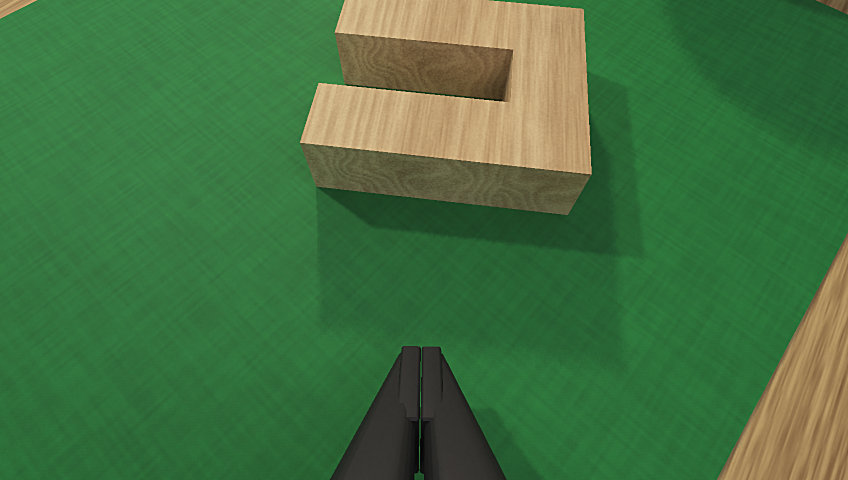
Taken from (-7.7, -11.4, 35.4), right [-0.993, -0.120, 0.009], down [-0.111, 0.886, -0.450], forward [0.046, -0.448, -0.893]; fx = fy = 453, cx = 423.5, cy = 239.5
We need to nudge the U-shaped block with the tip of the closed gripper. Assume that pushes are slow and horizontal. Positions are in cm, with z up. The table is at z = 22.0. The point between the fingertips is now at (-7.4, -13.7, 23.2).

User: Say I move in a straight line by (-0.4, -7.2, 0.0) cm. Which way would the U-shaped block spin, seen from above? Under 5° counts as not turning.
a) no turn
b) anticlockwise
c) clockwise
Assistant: a

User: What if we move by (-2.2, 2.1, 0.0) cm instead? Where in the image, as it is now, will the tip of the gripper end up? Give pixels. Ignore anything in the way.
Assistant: (502, 470)

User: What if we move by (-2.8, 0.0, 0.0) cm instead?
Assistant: (526, 383)
